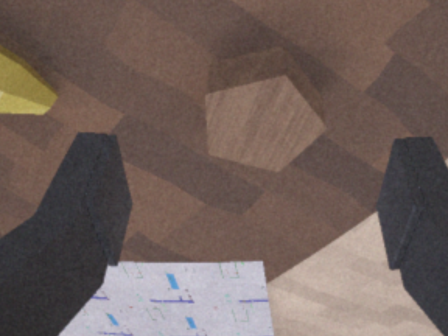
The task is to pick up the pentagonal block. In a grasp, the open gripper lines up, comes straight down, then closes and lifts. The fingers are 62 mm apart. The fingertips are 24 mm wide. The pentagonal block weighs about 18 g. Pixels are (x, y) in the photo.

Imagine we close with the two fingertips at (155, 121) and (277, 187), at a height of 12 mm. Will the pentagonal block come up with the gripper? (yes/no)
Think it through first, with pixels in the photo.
Way in: clear.
The fingers overlap it by 8 mm from their tips.
They only catch its edge, so the first finger pushes it aside.
Answer: no
